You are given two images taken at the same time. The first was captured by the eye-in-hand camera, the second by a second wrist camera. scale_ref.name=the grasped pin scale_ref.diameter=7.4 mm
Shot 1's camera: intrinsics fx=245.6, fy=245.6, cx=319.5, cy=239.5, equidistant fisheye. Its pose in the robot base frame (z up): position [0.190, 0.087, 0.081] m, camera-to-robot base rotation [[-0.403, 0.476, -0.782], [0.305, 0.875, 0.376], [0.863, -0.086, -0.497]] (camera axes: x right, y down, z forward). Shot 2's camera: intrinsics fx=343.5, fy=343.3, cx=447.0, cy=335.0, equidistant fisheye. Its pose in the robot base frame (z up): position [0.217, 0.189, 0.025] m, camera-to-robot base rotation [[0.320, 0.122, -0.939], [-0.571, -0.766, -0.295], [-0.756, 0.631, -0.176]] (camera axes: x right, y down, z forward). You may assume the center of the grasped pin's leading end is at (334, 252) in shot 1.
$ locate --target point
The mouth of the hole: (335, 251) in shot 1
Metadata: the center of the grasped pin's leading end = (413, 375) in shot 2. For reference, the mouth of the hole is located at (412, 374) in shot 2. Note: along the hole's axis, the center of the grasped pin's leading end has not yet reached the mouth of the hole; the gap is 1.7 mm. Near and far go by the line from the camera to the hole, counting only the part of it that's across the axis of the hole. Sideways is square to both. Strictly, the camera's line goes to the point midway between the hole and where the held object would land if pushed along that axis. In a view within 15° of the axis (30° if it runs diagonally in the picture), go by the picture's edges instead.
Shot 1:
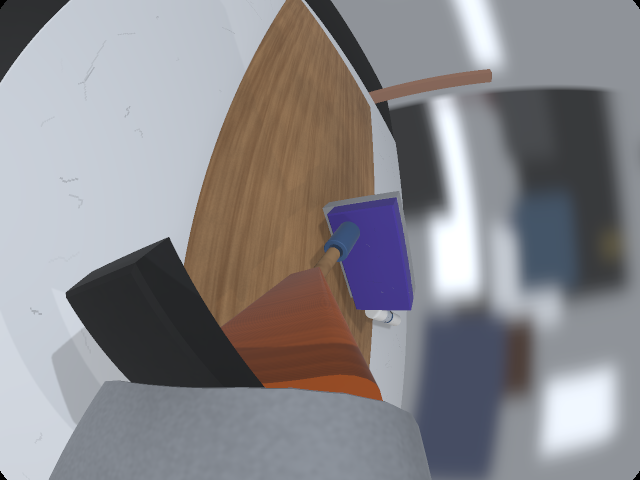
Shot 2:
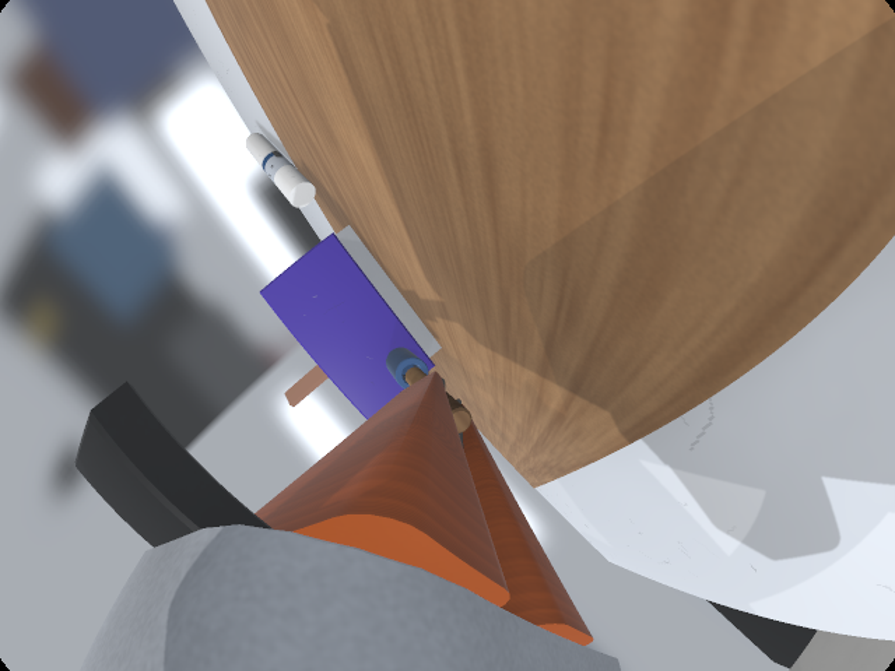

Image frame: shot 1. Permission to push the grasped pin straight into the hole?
Yes. It's lined up and straight, so guide it straight in.

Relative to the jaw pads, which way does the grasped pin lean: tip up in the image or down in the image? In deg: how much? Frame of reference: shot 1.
0°

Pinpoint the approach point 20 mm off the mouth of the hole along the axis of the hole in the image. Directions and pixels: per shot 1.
(320, 272)

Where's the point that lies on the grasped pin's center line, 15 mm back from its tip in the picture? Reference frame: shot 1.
(322, 268)

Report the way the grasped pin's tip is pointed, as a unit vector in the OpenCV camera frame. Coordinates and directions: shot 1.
[0.41, -0.46, 0.79]

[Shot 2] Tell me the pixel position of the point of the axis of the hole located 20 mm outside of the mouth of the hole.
(426, 388)

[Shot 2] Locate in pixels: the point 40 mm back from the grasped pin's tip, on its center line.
(447, 409)

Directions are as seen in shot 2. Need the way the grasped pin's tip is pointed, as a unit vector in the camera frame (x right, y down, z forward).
[-0.33, -0.13, 0.93]

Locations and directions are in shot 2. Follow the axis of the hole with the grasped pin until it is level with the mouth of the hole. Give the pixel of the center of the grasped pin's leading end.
(412, 374)

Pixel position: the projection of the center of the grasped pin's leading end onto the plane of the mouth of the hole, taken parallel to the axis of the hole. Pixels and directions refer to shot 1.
(335, 251)
